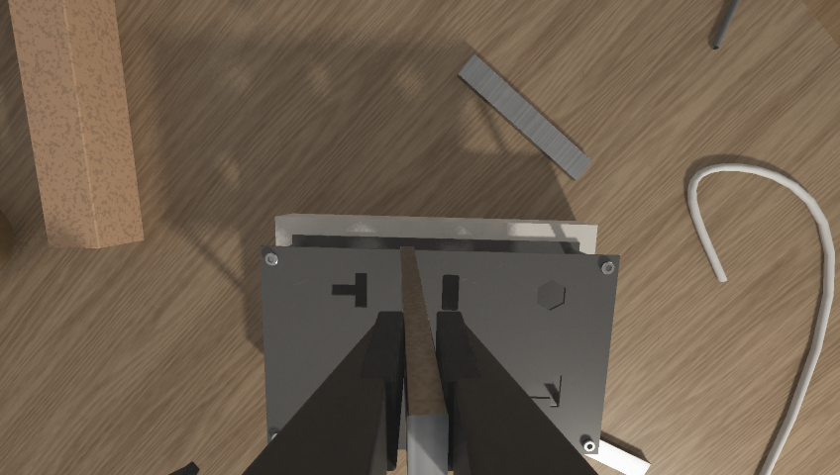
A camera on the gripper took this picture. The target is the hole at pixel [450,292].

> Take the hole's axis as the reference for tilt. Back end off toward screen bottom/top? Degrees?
Toward screen bottom, 4°

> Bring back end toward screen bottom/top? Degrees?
Toward screen top, 4°

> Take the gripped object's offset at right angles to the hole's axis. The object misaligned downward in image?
No

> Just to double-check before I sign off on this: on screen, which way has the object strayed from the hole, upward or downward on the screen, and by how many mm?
Upward, 16.0 mm

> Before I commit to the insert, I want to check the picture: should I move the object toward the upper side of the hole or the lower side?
Move it toward the lower side in the picture.

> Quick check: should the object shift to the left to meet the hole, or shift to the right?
It should shift to the right.

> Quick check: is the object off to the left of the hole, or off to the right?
It's off to the left.

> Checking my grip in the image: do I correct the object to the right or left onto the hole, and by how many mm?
Right, 18.9 mm

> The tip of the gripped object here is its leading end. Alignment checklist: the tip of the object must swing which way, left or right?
right

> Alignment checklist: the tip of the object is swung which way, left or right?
left

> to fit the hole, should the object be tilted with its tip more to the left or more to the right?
right
